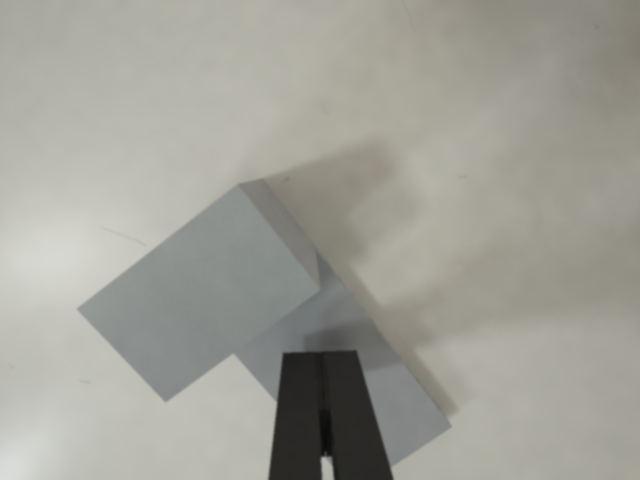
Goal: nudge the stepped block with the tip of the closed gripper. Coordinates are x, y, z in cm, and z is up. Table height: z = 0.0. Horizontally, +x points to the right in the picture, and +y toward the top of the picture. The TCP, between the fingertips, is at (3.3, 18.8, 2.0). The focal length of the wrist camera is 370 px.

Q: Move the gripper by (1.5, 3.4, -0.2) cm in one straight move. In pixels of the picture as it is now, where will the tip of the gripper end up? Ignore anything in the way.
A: (356, 292)

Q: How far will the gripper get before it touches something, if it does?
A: All the way
